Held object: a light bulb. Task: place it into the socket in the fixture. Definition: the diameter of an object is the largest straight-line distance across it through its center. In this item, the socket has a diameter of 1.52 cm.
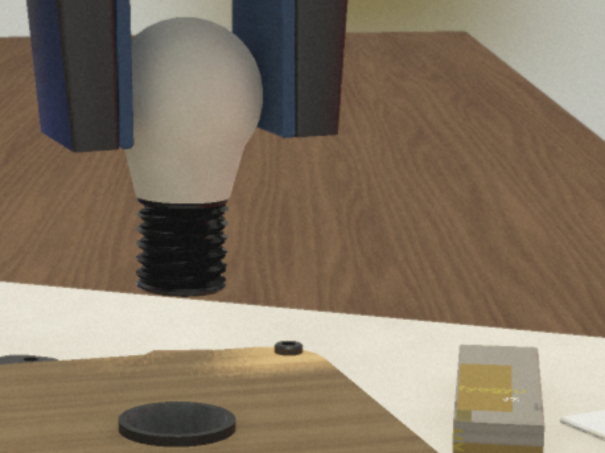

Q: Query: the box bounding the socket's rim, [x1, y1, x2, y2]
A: [126, 403, 227, 434]

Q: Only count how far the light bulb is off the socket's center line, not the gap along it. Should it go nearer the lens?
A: Yes

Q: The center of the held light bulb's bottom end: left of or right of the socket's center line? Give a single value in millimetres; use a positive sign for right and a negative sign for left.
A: 0.8

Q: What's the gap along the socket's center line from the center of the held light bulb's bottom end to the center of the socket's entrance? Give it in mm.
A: 19.2 mm

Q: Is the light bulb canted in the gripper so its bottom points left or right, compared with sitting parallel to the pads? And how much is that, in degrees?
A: 2° left

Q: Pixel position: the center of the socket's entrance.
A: (176, 418)

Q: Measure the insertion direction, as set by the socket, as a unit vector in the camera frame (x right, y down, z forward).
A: [0.02, 0.97, 0.24]

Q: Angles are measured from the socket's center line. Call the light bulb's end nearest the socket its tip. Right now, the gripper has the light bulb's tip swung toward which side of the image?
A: Left

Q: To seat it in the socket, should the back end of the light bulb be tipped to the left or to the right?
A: left

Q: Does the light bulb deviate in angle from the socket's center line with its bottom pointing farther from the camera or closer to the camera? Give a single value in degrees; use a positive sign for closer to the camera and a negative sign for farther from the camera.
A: 0

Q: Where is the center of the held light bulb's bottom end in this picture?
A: (180, 287)

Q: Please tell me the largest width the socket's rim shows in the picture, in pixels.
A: 101

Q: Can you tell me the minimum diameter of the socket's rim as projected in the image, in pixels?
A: 30

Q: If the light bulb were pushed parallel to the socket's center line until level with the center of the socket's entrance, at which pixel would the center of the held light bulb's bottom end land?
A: (181, 409)
